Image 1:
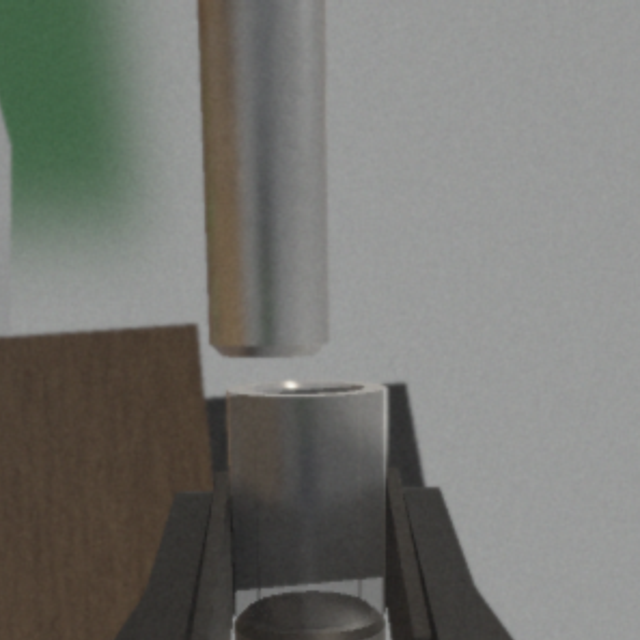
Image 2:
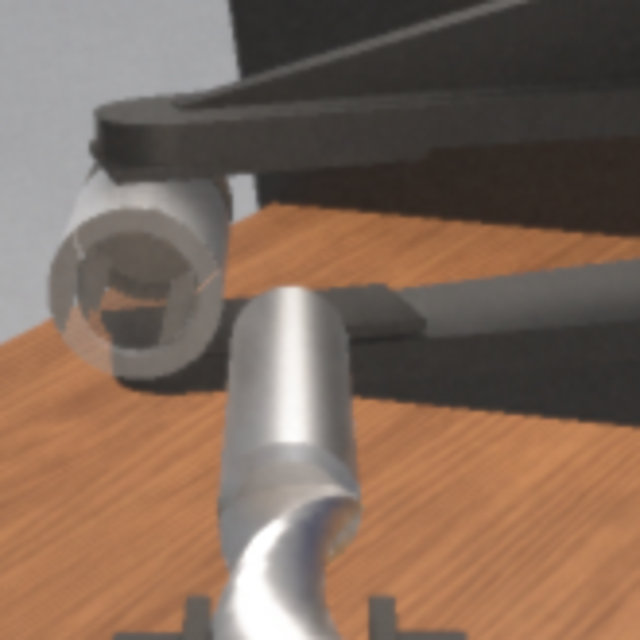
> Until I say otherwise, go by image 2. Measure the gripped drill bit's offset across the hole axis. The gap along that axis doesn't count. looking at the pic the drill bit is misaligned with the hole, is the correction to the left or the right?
to the left
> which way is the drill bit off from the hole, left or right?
right
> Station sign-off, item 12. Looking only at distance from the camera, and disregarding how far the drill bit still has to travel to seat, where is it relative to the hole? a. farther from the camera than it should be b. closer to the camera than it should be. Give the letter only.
a
